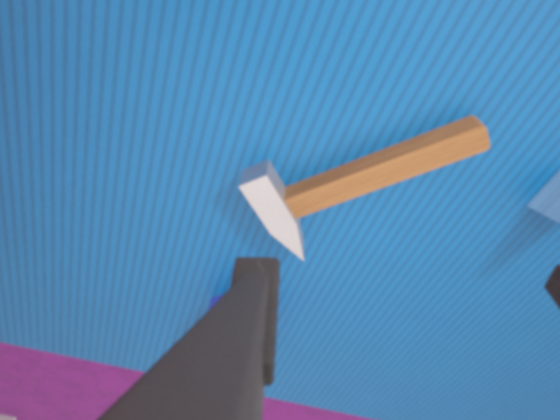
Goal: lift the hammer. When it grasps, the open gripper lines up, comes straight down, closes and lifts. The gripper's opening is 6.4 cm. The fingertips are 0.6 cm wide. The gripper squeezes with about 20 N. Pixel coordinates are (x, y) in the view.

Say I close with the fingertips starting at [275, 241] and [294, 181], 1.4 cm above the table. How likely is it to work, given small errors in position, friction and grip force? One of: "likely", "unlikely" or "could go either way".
could go either way
